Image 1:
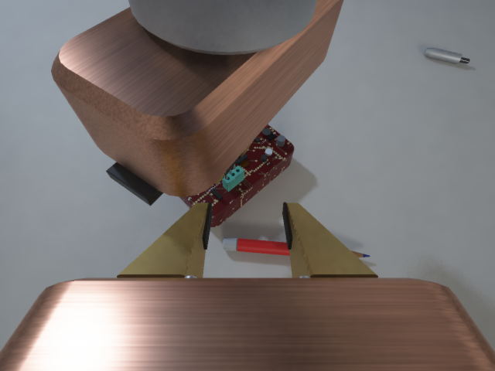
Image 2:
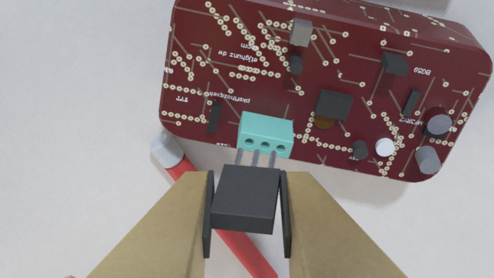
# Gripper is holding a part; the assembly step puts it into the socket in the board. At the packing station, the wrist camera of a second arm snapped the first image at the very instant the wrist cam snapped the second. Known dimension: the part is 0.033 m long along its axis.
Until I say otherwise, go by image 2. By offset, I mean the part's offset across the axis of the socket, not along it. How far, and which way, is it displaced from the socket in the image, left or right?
2.4 mm left

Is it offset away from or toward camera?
Toward

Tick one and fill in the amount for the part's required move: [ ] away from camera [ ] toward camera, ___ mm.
Away from camera, 0.7 mm

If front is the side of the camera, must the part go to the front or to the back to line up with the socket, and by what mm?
To the back, 0.7 mm.

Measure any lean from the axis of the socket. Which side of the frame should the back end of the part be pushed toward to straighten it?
Right

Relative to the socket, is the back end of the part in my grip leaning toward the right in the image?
No

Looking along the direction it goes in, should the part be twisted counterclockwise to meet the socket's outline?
No.

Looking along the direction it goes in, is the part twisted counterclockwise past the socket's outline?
Yes.

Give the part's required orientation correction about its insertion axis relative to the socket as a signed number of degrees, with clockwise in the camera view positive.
12°
